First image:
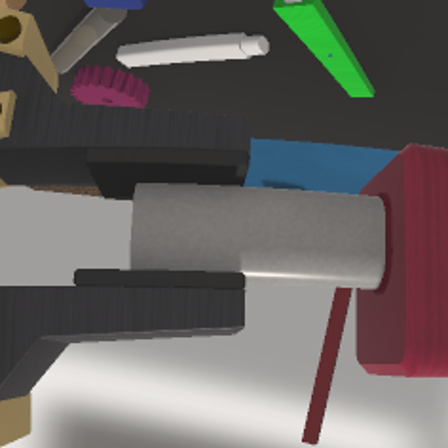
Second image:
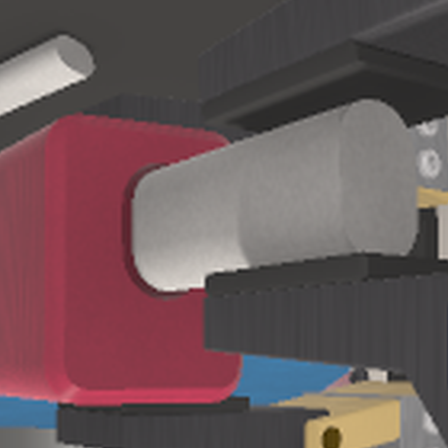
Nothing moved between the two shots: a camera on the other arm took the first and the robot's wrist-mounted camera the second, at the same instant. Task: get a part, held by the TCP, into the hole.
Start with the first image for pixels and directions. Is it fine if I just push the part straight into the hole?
Yes. It's lined up and straight, so guide it straight in.
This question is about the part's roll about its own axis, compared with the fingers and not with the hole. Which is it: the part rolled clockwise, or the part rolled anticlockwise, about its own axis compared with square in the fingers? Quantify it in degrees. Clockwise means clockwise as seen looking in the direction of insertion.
0°
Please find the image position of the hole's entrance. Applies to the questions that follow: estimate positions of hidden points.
(379, 243)
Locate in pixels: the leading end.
(375, 242)
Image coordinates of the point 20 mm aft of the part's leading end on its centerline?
(260, 235)
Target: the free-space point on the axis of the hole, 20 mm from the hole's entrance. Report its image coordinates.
(264, 235)
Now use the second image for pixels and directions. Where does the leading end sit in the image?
(167, 230)
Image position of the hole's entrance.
(164, 230)
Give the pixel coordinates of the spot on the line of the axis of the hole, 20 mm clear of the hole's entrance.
(252, 210)
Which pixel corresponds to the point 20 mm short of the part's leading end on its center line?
(256, 209)
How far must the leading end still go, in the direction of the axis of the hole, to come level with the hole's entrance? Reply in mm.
1 mm
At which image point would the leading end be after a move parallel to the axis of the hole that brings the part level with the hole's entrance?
(164, 230)
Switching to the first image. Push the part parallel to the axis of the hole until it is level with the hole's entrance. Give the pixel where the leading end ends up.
(379, 243)
